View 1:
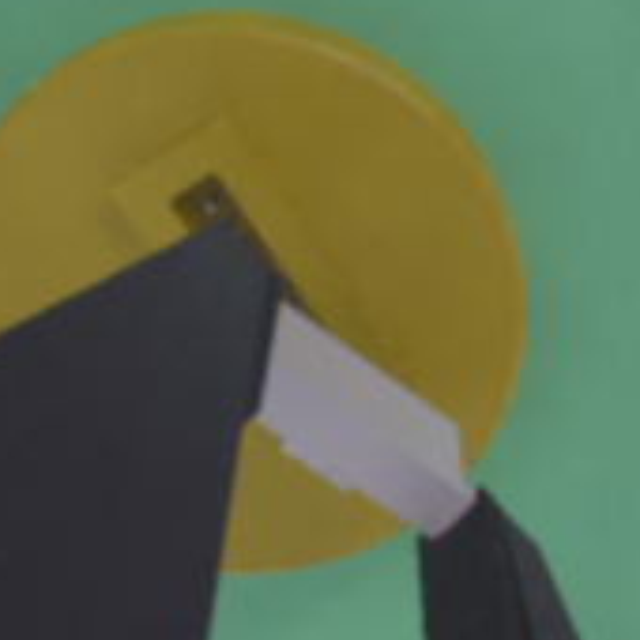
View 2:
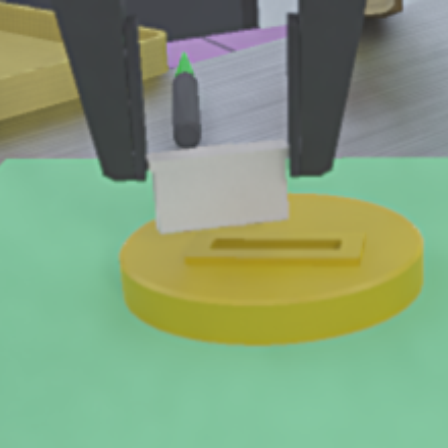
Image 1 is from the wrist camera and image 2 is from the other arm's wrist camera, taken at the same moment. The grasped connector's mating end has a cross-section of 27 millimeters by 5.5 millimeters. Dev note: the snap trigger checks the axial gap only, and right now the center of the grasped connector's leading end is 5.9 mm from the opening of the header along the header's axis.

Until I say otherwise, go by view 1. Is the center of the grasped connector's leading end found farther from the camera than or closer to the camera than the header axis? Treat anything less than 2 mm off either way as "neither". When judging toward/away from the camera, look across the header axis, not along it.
farther
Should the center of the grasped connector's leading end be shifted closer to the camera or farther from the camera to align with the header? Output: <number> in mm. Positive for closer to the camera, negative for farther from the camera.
6
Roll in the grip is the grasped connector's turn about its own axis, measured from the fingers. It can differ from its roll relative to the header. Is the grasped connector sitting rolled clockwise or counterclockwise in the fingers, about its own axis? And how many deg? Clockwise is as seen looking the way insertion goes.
counterclockwise, 10°
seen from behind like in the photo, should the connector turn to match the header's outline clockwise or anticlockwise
clockwise
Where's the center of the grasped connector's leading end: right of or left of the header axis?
right
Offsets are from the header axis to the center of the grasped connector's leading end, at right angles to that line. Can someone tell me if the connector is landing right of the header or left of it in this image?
It's landing right of it.
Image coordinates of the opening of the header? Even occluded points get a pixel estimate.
[266, 291]
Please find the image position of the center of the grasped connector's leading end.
[343, 374]
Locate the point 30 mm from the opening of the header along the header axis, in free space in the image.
[238, 418]
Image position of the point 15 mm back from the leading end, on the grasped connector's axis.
[339, 440]
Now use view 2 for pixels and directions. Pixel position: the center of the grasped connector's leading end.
[222, 222]
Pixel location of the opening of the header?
[275, 244]
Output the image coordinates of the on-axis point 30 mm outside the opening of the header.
[268, 101]
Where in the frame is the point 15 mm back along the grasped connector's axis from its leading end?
[217, 151]
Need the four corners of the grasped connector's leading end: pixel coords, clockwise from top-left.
[156, 225], [283, 211], [288, 219], [159, 234]
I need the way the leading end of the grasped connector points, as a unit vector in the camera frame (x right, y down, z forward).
[0.04, 0.86, 0.51]
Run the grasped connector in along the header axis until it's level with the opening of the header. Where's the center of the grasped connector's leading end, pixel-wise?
[224, 249]
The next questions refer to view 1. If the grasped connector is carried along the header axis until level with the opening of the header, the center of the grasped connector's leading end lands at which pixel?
[345, 351]
